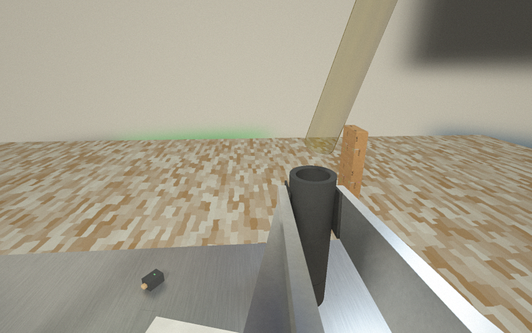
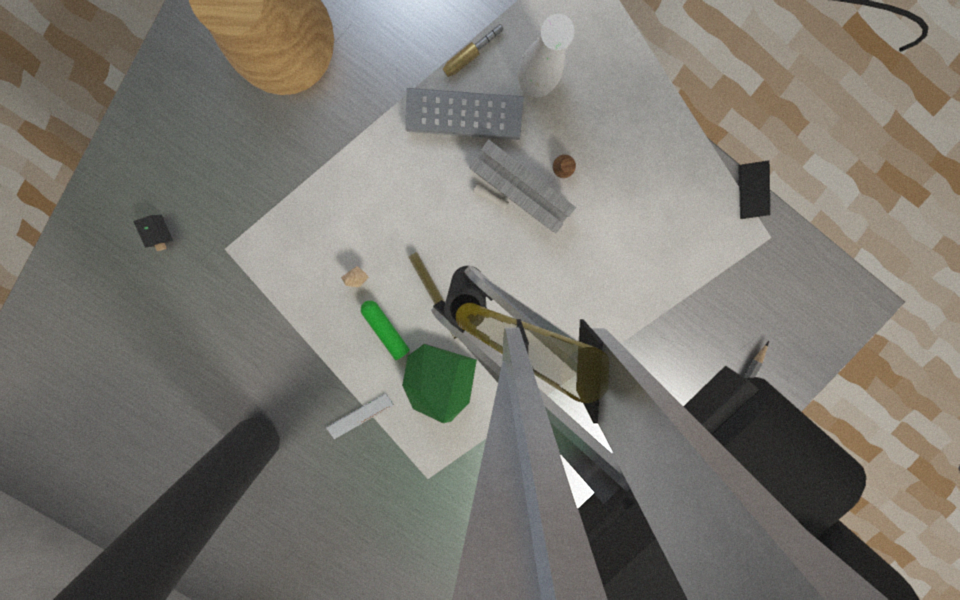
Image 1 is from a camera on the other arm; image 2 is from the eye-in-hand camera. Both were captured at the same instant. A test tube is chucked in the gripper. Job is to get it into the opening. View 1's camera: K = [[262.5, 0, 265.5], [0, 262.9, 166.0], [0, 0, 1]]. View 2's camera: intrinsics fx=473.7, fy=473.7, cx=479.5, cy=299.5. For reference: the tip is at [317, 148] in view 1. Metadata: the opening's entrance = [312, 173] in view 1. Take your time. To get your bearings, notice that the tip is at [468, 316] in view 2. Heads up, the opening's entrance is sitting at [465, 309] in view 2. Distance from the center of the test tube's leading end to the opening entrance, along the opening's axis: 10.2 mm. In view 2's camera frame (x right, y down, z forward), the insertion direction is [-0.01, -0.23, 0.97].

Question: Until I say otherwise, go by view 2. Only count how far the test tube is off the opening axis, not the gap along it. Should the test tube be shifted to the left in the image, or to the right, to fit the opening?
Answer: It should be shifted to the left.
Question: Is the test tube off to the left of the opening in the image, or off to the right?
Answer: It's off to the right.
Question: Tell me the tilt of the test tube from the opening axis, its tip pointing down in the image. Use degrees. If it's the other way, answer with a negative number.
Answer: 8
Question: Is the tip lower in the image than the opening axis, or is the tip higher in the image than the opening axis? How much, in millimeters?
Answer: lower, 0.2 mm
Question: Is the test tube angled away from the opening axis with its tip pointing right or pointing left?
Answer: left
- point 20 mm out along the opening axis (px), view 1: [316, 119]
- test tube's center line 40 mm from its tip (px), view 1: [368, 20]
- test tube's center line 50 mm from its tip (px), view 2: [509, 336]
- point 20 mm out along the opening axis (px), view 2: [464, 323]
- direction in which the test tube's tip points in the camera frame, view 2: [-0.25, -0.08, 0.97]
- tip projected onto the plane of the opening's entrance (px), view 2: [469, 309]
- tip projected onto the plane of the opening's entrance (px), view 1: [315, 175]
